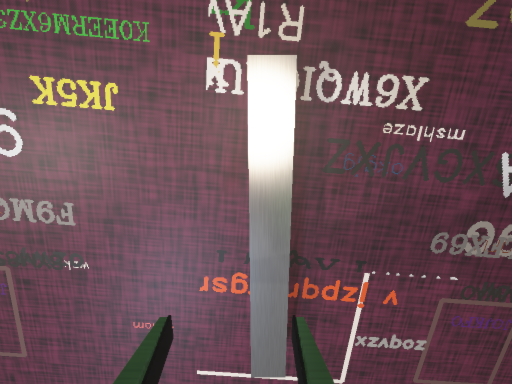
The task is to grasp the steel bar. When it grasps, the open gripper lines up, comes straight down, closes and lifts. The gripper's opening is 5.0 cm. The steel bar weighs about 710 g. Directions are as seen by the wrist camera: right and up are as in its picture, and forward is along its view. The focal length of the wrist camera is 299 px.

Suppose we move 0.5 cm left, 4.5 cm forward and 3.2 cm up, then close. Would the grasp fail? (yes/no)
yes
